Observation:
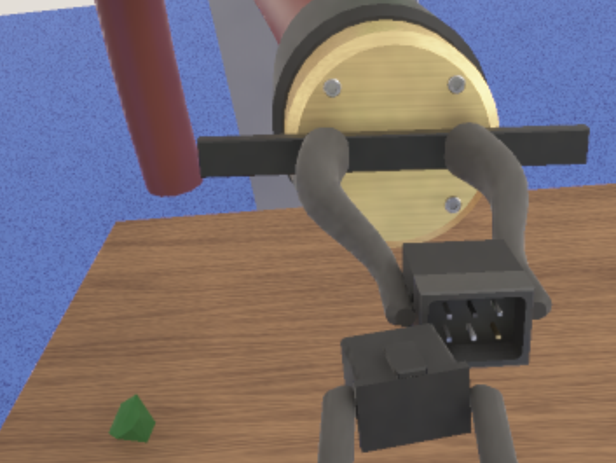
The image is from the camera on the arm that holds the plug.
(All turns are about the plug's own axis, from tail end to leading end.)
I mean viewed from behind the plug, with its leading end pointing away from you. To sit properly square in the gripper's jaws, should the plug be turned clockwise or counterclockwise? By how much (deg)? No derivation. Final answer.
clockwise, 4 deg
